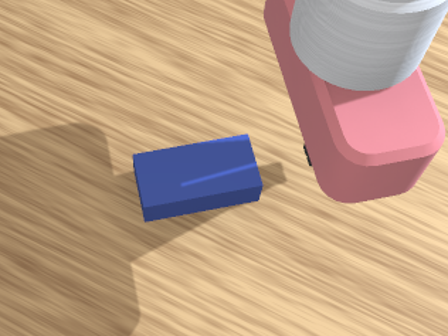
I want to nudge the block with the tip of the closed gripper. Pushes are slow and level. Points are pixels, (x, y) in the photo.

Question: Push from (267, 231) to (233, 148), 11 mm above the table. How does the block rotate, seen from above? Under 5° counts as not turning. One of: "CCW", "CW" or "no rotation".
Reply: CCW
